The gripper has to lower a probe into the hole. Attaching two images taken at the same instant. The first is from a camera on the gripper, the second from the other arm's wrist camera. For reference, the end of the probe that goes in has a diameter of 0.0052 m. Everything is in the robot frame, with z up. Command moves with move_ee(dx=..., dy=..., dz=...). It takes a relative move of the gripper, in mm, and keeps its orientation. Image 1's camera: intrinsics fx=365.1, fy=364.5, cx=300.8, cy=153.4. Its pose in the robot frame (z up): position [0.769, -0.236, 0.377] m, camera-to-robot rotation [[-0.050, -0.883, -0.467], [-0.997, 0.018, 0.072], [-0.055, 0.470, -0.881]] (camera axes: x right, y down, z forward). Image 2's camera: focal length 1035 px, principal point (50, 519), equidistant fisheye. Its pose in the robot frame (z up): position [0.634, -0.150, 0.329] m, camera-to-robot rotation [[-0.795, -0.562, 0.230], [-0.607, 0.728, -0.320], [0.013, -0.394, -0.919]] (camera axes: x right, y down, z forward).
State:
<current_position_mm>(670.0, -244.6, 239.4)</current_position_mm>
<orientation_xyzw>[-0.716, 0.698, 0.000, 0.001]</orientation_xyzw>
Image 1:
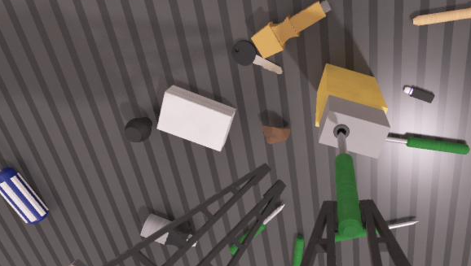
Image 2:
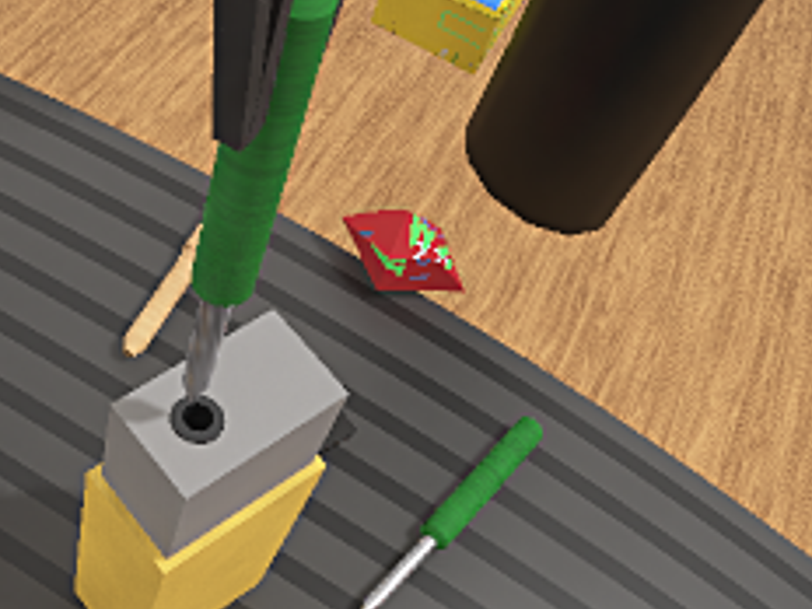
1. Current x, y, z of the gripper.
(670.0, -244.6, 239.4)
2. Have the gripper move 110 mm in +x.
move_ee(dx=110.0, dy=0.0, dz=0.0)
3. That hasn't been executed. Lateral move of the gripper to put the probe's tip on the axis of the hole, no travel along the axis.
move_ee(dx=-2.1, dy=-0.6, dz=0.0)
